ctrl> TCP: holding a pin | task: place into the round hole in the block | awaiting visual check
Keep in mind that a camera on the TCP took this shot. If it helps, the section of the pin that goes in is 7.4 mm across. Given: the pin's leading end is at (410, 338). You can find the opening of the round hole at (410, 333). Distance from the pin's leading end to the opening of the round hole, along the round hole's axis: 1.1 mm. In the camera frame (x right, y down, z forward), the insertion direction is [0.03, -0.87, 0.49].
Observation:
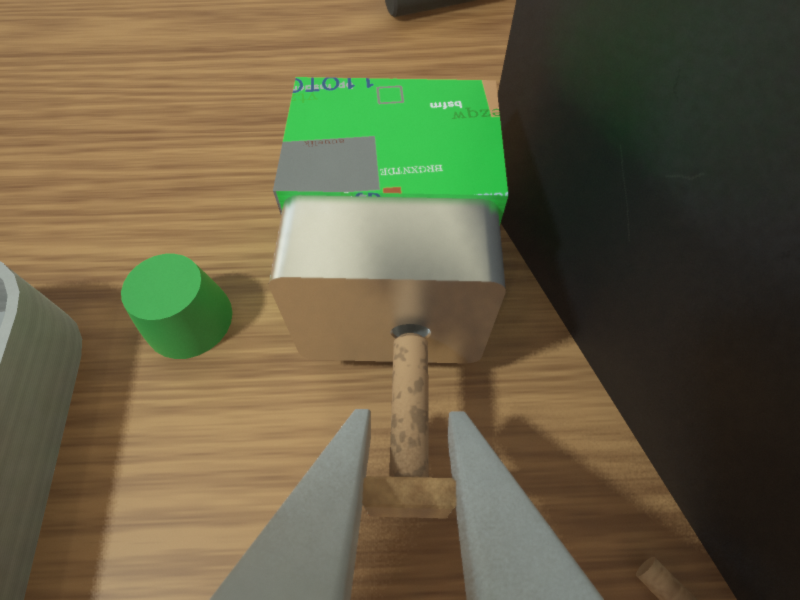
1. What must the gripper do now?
It's lined up and straight, so guide it straight in.
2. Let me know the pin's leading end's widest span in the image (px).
24
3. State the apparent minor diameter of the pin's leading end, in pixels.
10
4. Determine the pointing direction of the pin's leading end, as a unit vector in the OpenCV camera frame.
[0.02, -0.87, 0.49]
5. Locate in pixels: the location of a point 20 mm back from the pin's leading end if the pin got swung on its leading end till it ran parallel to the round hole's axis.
(409, 431)
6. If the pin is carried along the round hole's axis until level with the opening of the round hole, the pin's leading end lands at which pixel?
(411, 333)
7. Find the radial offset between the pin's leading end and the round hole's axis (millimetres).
0.2
